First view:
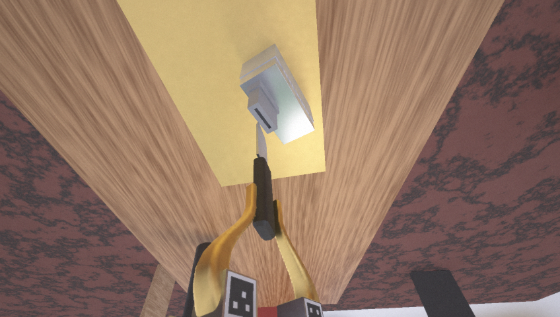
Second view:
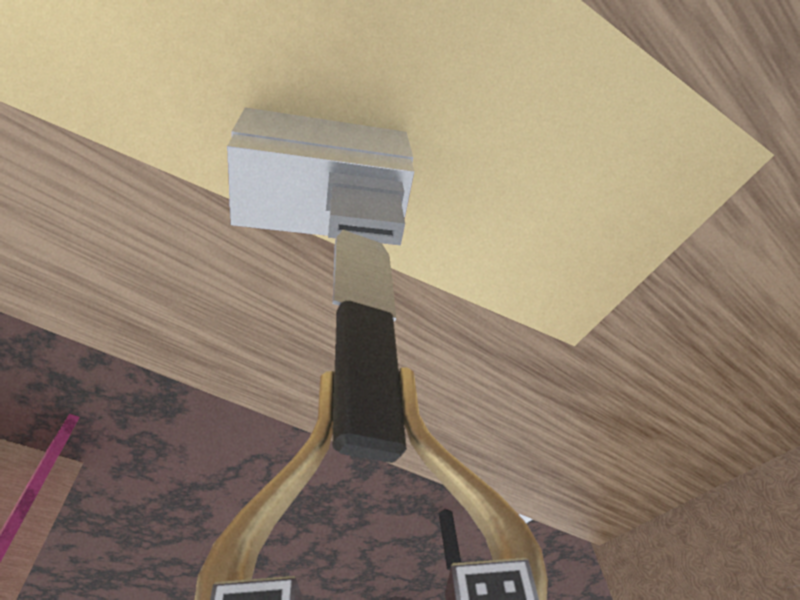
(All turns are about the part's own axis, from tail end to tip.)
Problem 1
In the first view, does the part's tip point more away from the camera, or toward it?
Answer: away
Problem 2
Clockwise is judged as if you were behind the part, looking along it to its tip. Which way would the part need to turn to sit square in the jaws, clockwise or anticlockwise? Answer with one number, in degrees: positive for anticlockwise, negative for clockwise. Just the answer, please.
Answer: 24
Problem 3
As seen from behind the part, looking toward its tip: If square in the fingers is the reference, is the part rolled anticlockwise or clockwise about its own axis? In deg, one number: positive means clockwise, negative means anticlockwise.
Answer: 24
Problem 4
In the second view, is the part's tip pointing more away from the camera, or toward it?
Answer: away
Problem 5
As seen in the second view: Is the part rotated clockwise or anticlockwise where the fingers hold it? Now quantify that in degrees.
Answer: 24 degrees clockwise
